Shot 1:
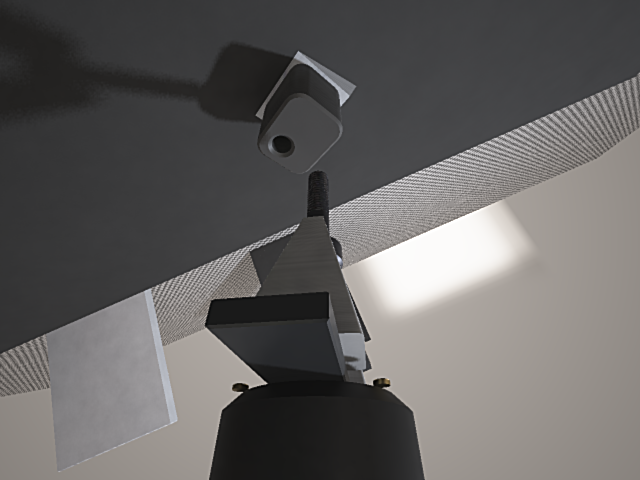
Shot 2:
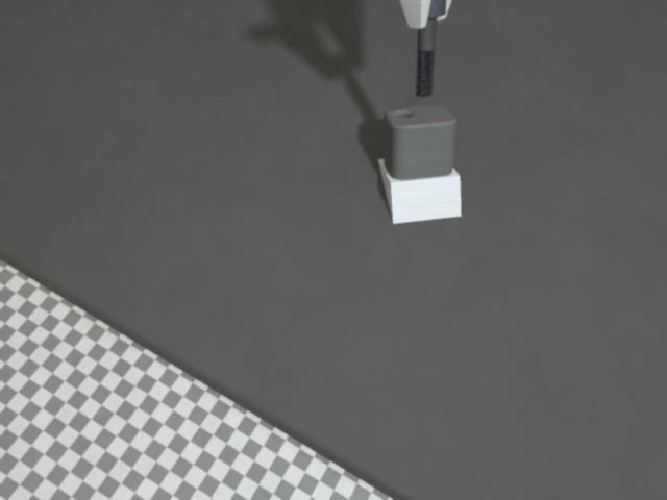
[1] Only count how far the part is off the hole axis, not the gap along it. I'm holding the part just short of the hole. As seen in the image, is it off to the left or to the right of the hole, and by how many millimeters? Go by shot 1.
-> To the right, 23.2 mm
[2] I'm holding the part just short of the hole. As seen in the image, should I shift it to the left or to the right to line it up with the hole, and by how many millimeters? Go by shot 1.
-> To the left, 23.2 mm
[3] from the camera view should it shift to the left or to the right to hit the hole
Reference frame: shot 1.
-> to the left
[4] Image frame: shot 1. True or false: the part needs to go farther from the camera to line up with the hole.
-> False
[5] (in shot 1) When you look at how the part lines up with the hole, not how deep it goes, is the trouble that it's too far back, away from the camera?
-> Yes
